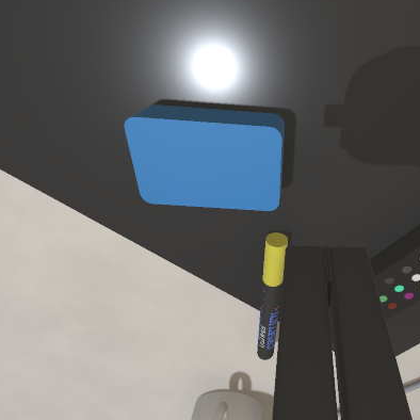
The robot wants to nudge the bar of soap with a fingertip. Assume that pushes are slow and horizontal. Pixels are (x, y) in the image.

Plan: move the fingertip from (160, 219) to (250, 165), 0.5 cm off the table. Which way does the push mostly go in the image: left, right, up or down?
right

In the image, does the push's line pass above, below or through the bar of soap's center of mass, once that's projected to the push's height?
Below it

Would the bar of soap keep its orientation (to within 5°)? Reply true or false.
false
